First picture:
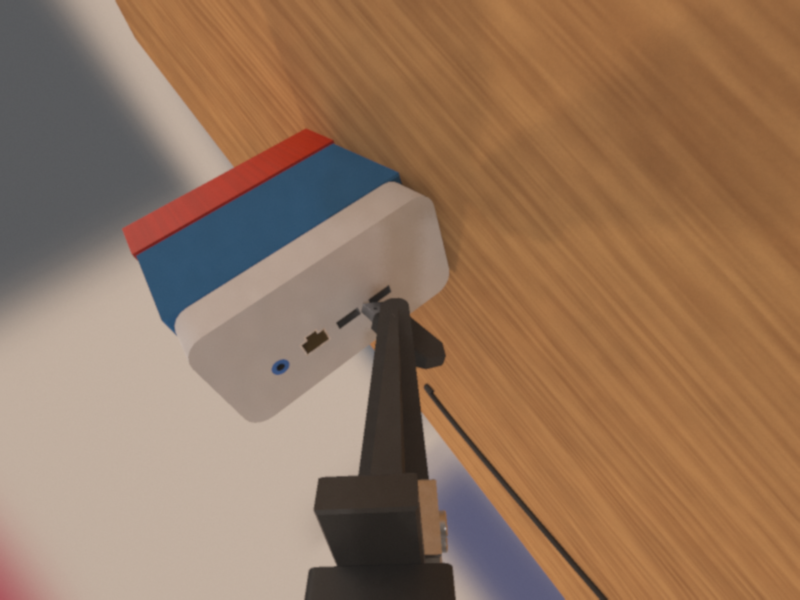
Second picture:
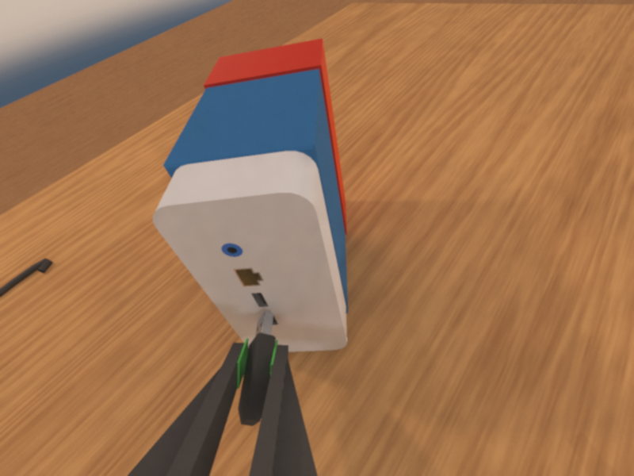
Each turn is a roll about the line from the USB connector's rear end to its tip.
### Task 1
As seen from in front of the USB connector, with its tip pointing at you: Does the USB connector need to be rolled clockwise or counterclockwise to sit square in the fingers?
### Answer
Clockwise
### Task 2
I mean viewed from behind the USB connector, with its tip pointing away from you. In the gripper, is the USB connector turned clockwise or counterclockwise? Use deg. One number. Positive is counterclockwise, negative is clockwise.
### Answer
-22
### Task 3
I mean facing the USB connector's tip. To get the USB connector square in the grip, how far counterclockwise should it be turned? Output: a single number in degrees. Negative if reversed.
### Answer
-22
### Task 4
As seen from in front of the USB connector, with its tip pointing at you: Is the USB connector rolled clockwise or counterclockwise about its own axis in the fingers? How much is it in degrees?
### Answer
22 degrees counterclockwise
